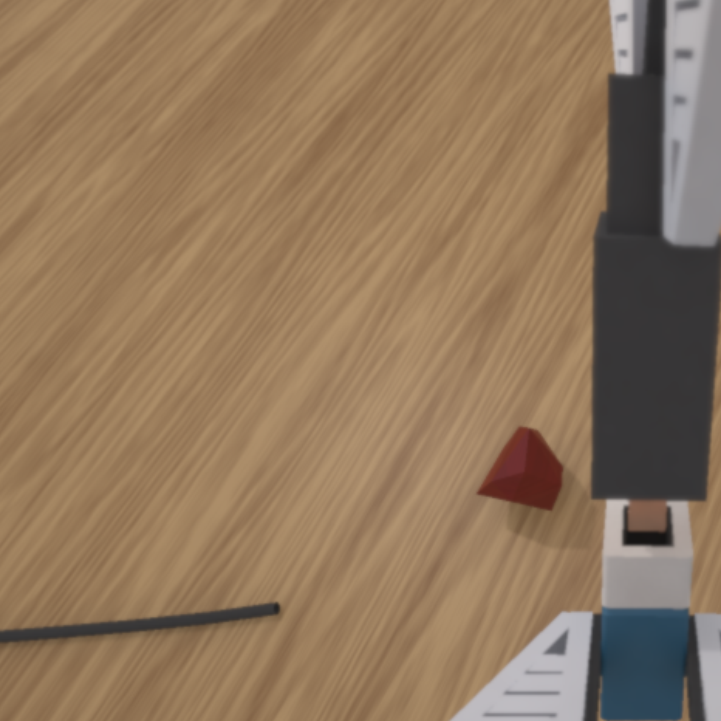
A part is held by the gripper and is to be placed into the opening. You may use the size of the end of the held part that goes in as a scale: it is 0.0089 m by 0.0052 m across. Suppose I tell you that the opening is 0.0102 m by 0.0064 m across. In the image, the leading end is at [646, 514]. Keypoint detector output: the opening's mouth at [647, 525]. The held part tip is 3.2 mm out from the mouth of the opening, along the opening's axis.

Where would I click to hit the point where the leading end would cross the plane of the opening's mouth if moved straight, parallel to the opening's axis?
[645, 533]
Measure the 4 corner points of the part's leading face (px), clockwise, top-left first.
[629, 499], [662, 500], [664, 531], [628, 530]
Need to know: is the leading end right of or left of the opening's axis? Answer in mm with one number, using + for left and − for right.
0.2
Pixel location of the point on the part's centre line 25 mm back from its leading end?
[652, 349]
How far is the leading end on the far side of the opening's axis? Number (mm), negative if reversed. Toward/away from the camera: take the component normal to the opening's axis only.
-2.3
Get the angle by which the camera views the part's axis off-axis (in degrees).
59
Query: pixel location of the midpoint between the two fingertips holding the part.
[665, 220]
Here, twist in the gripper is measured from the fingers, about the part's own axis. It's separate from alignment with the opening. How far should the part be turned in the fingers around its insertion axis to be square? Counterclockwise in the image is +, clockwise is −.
11°
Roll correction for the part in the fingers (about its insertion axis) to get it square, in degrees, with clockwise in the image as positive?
-11°
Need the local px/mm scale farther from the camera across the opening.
3.6
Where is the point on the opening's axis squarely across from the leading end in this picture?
[648, 506]
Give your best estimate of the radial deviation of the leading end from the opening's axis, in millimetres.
2.4
